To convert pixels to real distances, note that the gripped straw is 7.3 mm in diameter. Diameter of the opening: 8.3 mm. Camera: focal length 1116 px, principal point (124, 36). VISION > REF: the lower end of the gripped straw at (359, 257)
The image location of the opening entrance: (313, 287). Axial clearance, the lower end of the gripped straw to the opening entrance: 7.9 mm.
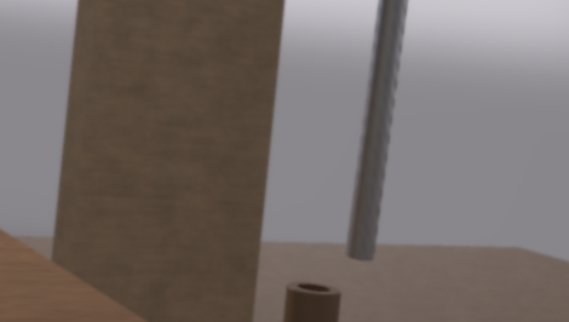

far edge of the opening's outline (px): (314, 284)
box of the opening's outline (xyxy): [297, 283, 330, 291]
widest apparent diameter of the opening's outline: 34 px
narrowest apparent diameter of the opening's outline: 7 px
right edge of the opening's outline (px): (330, 290)
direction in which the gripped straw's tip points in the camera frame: [-0.12, 0.99, 0.05]
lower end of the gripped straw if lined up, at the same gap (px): (317, 256)
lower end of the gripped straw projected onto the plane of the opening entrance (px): (356, 288)

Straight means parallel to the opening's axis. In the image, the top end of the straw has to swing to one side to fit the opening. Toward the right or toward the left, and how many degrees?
Toward the left, 1.7°

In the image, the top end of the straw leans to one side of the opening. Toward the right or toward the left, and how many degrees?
Toward the right, 1.7°

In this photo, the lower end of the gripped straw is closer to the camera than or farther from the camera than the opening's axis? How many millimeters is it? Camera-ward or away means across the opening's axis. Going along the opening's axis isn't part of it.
7.1 mm farther

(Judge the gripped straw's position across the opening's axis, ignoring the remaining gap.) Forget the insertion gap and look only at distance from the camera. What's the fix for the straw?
Move it toward the camera.

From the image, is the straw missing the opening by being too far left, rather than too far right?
No
